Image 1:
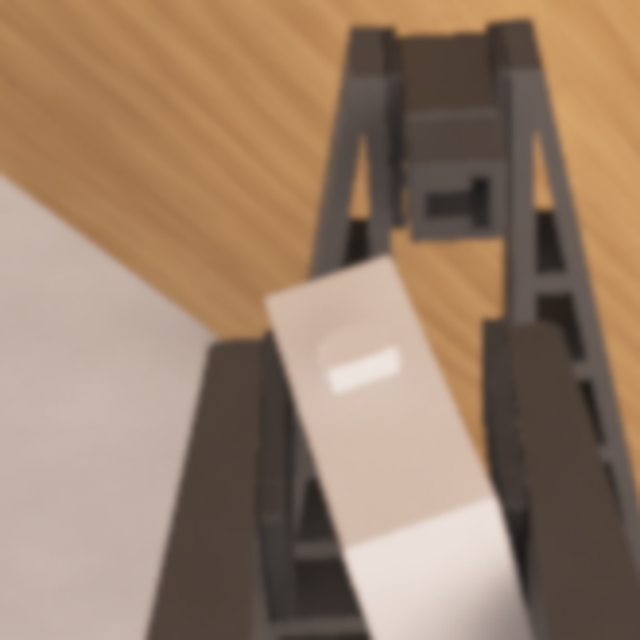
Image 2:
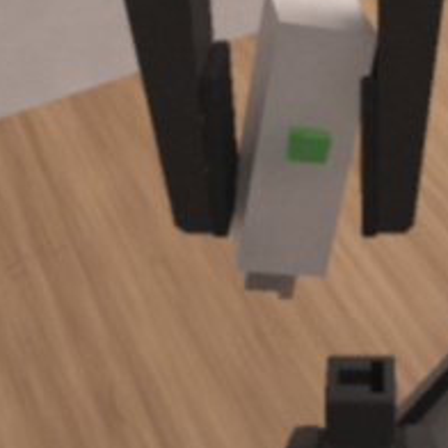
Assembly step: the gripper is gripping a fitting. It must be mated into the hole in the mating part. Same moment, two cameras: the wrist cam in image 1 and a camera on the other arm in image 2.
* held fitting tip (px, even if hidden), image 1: [332, 304]
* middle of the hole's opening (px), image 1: [458, 205]
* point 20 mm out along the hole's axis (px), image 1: [474, 353]
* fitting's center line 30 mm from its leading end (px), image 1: [422, 544]
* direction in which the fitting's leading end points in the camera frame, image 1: [-0.26, -0.47, 0.84]
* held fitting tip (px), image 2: [266, 285]
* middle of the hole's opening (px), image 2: [360, 376]
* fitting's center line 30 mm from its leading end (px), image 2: [310, 56]
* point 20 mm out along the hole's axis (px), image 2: [359, 245]
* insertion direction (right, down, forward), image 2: [0.00, 0.89, 0.46]
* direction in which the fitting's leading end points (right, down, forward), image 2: [-0.20, 0.91, 0.37]
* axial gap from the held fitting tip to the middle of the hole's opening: 14 mm
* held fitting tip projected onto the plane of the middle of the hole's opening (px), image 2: [271, 372]
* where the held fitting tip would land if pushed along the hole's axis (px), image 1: [331, 205]
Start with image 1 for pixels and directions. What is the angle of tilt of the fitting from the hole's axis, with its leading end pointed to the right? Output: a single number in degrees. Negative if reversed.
-11.9
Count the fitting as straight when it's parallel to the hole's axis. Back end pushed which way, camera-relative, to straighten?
Away from the camera.
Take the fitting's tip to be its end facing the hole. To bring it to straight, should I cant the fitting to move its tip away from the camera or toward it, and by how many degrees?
Tip toward the camera, 4.8°
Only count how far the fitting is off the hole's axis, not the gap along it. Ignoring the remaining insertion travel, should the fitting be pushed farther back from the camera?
Yes.
